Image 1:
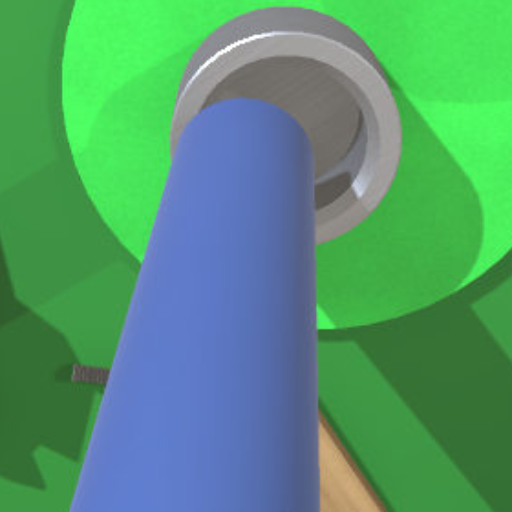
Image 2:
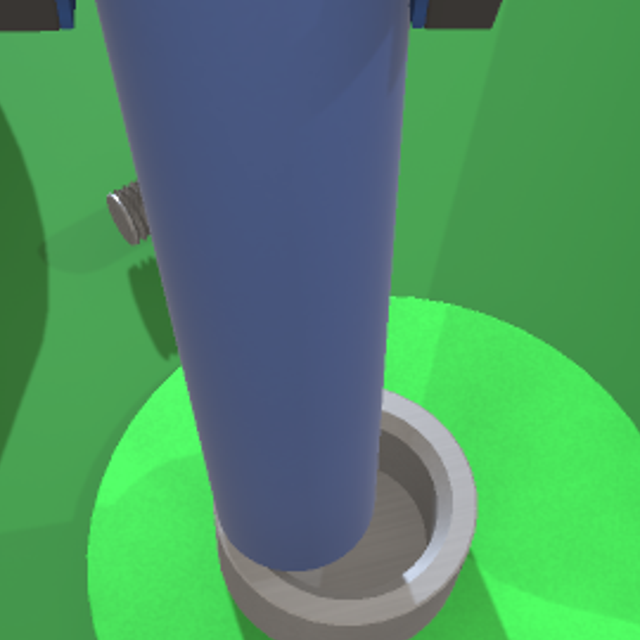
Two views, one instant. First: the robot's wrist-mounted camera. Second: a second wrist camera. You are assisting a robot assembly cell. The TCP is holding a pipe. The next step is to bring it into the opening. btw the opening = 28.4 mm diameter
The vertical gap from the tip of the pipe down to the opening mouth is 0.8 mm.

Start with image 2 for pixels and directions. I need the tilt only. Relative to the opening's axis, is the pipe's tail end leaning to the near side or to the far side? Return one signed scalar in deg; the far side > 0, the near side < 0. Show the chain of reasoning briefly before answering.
If it were straight, the pipe would be seen about 24° from end-on
It's seen about 24° from end-on
Its tail end leans 24 - 24 = 0°
=> 0
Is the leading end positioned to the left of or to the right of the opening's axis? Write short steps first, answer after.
Leading end at [295, 497], opening at [345, 499]
Gap along the axis ≈ 0.8 mm
Pushed straight in, it lands at [294, 499]
Its miss has a component of 50.5 px left
Scale that way ≈ 6.62 px/mm
Offset = 50.5 / 6.62 = 7.6 mm
=> Left
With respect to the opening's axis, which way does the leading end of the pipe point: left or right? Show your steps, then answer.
Leading end at [295, 497]
50 mm back along its center line: [280, 313]
If it were straight, that would be at [305, 310]
The difference has a component of 25.1 px left
At about 8.97 px/mm, that's 25.1 / 8.97 = 2.8 mm
Its tail end leans asin(2.8 / 50) = 3° that way, so its leading end points right
=> Right
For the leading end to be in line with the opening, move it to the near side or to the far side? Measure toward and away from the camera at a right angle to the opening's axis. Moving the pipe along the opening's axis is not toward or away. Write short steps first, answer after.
Image 2: leading end at [295, 497], opening at [345, 499]
Image 1: leading end at [244, 164], opening at [286, 148]
Let g be the gap along the axis, d the offset away from image 2's camera, and s the offset to the right in image 2
s ≈ -7.6 mm
In image 2 it looks -0.8 mm out along the axis: 0.42 g + 0.91 d + 0.04 s = -0.8
In image 1 it looks 2.1 mm out along the axis: 0.38 g - 0.92 d - 0.14 s = 2.1
Solving: g = 0.7 mm, d = -0.9 mm
=> Far side
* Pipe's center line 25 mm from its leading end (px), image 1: [235, 234]
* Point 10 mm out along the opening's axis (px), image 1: [288, 171]
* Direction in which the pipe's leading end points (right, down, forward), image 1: [0.03, -0.52, 0.85]
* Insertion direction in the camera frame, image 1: [-0.02, -0.50, 0.87]
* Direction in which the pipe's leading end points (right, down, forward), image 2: [0.06, 0.30, 0.95]
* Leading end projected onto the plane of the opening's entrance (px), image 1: [244, 162]
